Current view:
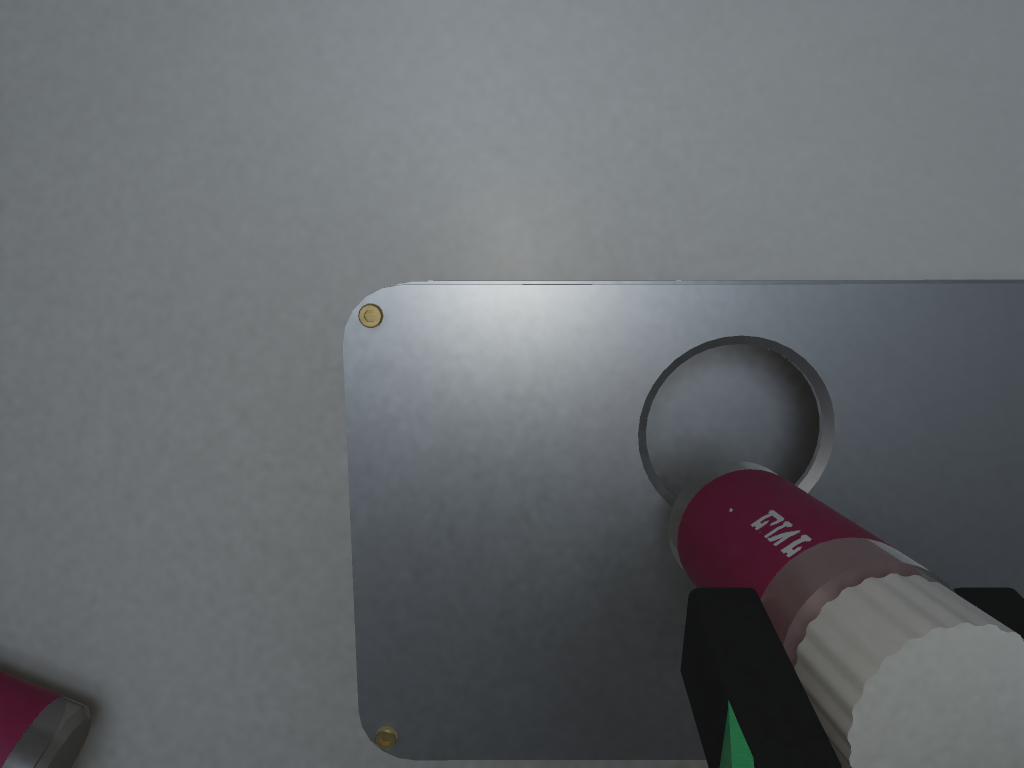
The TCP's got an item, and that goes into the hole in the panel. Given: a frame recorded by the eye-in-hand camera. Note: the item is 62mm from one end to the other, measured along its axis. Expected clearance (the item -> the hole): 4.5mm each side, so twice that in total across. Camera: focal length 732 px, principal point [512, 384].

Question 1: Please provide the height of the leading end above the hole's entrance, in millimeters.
4.5 mm
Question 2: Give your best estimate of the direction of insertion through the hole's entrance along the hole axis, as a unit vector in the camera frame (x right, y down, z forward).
[0.00, -0.18, 0.98]
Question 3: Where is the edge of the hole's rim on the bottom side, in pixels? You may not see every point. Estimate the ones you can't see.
[731, 518]
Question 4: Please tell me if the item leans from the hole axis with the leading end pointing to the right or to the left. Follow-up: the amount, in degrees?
Left, 5°
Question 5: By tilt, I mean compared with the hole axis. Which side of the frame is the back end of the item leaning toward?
Right
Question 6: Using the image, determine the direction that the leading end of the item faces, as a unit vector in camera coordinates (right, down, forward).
[-0.09, -0.16, 0.98]
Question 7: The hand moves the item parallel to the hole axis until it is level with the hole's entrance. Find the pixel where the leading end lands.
[722, 513]
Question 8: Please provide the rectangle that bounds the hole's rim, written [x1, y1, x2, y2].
[647, 345, 825, 517]
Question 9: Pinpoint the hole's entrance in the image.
[736, 433]
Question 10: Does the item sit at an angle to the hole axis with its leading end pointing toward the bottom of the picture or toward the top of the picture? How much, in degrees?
Down, 1°
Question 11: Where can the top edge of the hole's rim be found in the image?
[741, 345]
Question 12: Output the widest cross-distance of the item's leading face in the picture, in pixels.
110 px
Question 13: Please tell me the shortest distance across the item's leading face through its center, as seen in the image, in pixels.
101 px
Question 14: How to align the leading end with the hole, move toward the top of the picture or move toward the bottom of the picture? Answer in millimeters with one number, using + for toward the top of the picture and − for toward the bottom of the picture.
15.9
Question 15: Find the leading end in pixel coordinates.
[729, 522]
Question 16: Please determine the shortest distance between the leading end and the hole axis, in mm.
16.0 mm
